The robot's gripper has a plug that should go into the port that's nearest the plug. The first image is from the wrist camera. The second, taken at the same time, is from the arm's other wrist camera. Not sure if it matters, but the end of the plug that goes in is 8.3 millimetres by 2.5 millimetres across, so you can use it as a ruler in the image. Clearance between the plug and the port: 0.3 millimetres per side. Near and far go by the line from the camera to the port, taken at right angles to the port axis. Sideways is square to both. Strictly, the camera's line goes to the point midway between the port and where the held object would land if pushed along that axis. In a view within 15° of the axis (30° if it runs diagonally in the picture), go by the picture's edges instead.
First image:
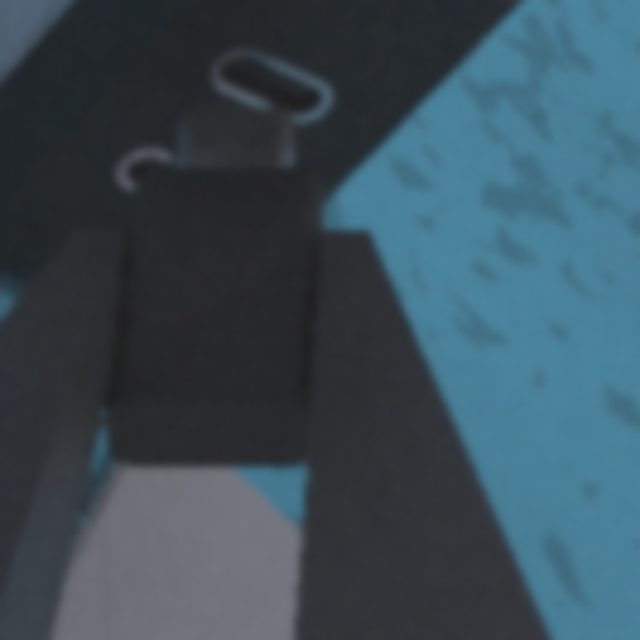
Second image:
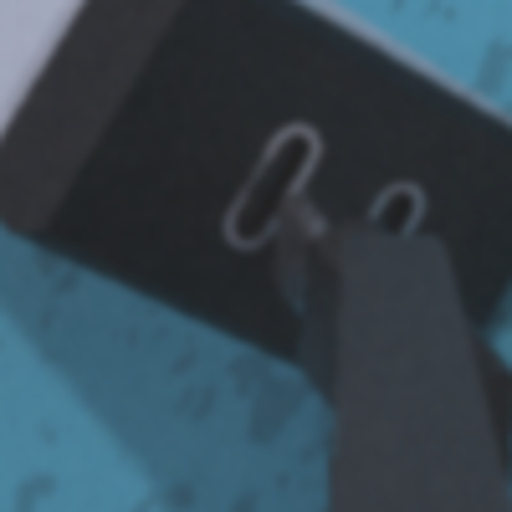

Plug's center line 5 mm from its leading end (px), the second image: [323, 278]
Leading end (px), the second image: [289, 238]
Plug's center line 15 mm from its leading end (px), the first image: [222, 296]

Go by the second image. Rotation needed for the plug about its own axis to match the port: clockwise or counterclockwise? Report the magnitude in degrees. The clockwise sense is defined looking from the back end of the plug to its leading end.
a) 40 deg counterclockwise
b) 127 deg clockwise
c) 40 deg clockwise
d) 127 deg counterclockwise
c

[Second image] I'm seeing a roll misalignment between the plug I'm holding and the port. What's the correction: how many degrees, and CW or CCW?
40° CW
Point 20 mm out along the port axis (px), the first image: [317, 319]
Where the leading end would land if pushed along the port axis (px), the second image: [273, 224]

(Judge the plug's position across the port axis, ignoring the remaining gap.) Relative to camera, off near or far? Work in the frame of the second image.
Far

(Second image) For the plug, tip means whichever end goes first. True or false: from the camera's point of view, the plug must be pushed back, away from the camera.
False

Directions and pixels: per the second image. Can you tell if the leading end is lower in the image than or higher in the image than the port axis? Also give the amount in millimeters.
Lower, 2 mm

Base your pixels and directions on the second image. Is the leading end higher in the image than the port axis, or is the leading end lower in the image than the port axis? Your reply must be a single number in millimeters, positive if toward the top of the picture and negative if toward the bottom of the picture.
-2
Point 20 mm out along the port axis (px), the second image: [415, 304]
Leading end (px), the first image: [235, 117]

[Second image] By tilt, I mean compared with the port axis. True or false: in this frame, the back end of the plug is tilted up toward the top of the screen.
False

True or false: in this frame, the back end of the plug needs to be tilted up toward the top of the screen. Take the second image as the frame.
True
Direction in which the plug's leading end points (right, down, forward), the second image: [-0.48, -0.43, 0.76]
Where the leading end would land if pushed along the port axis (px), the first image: [230, 90]
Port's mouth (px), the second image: [272, 187]
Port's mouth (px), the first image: [271, 85]

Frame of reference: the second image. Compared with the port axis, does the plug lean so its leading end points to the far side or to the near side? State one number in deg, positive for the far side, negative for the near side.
-8

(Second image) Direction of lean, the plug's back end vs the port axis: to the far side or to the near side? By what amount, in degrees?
Far side, 8 deg

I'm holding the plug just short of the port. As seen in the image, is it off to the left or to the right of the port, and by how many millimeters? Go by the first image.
To the left, 3 mm
